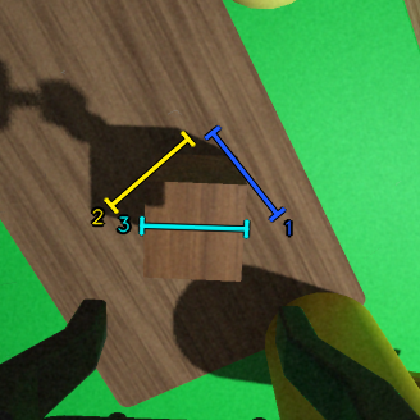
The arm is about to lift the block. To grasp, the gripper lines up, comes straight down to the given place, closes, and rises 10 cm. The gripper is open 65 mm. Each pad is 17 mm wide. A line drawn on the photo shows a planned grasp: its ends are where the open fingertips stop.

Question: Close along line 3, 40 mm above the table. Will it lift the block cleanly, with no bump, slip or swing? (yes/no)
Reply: yes
